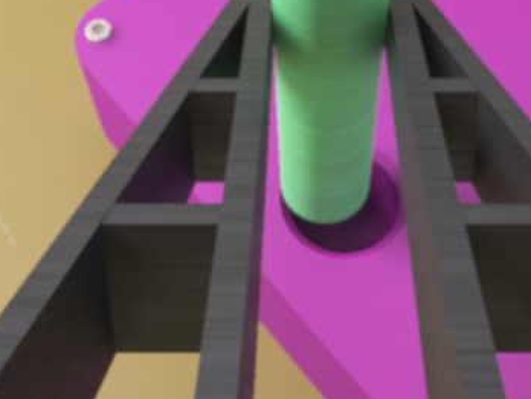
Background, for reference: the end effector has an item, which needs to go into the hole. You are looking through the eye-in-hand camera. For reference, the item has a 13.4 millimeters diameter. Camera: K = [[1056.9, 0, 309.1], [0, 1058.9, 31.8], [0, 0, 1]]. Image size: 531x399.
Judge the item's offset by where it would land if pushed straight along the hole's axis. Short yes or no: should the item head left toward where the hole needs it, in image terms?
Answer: No
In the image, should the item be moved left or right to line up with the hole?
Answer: Right
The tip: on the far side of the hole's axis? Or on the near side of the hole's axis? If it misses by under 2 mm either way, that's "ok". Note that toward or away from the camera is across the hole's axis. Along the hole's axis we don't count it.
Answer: ok
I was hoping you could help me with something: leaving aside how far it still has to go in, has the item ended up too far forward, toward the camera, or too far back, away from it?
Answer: back
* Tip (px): (325, 182)
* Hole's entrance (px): (344, 197)
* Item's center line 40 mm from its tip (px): (329, 37)
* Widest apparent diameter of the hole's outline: 112 px
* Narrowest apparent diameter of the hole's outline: 102 px
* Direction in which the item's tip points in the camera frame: [0.00, 0.56, 0.83]
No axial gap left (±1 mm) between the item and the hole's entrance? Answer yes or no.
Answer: No
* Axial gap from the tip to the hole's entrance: 2.7 mm
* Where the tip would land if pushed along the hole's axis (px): (325, 190)
